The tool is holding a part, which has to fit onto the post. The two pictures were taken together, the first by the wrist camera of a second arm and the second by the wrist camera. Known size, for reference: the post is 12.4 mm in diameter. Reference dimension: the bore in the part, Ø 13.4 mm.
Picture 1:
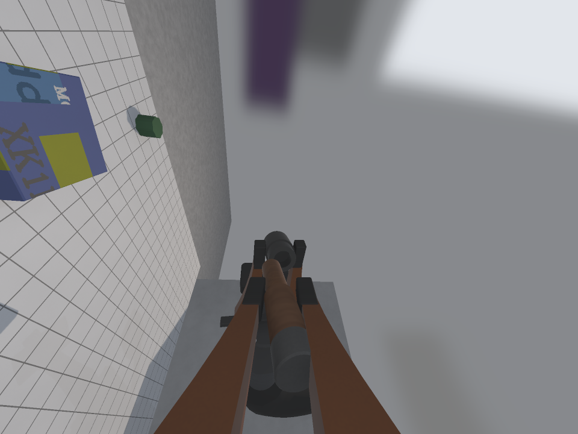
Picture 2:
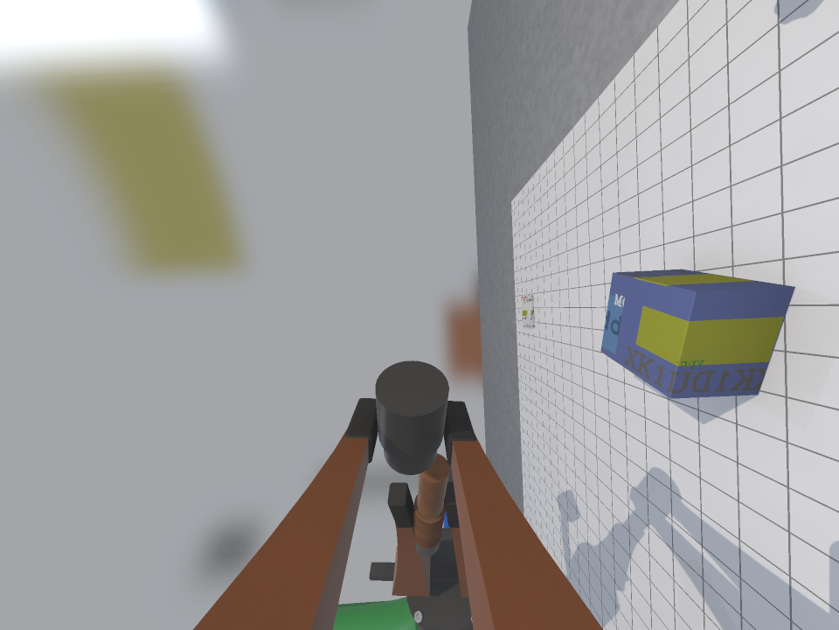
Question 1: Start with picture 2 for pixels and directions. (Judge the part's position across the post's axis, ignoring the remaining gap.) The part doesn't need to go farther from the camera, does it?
Yes, it does.
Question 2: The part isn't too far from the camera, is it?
No, it isn't.
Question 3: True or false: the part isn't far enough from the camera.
True
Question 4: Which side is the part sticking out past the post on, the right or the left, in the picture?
left
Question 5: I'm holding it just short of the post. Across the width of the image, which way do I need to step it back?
To the right.
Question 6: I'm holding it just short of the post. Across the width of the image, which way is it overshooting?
To the left.
